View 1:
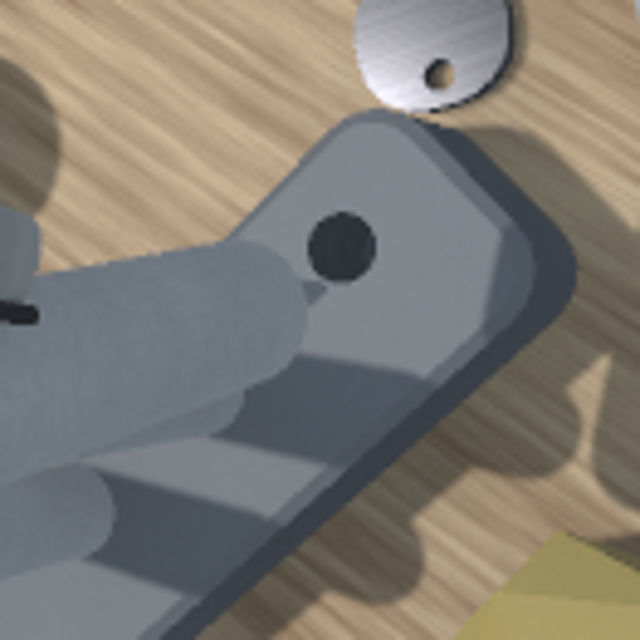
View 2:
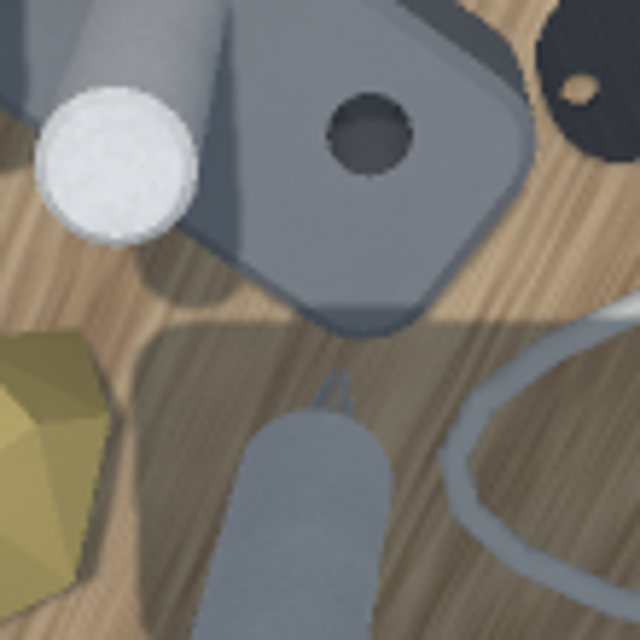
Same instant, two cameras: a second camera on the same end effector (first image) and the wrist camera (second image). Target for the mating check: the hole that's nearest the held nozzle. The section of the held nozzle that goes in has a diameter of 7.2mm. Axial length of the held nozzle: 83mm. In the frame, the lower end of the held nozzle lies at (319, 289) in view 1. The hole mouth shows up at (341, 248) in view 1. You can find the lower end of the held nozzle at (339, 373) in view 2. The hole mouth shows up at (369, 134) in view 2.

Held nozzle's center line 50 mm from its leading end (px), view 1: (92, 354)
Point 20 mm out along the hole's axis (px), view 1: (279, 244)
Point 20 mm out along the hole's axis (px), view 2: (371, 193)
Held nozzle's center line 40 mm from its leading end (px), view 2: (292, 584)
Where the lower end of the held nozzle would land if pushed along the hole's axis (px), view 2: (340, 245)
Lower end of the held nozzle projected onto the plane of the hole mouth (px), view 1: (430, 288)
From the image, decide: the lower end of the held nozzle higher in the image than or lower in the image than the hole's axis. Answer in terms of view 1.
Lower
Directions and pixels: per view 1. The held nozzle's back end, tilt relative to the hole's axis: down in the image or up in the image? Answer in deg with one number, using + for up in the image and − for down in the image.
-5
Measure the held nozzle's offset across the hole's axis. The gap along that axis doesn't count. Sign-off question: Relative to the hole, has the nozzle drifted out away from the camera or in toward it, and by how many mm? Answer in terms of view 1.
In toward the camera, 11 mm
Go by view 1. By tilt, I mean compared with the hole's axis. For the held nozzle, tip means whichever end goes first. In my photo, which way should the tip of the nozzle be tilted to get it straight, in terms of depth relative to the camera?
Toward the camera
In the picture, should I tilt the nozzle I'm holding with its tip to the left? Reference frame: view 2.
Yes
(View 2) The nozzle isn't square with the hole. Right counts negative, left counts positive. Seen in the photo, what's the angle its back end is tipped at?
5°
